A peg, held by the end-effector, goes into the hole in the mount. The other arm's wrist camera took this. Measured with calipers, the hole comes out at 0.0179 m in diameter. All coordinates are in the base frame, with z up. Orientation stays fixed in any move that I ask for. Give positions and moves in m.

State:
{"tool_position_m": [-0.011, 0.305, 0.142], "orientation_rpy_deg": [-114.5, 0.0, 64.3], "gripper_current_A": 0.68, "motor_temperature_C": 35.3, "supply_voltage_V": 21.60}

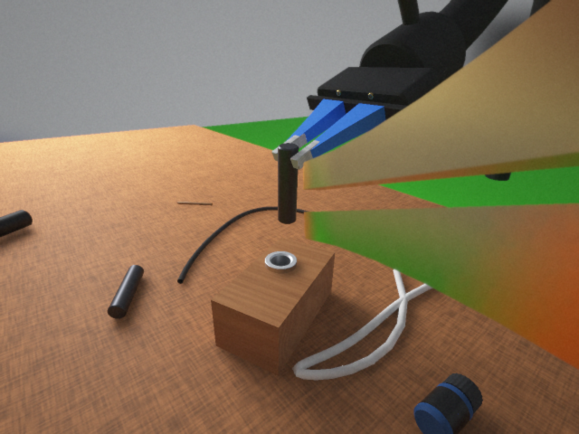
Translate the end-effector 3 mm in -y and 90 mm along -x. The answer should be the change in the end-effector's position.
[-0.090, -0.003, 0.000]
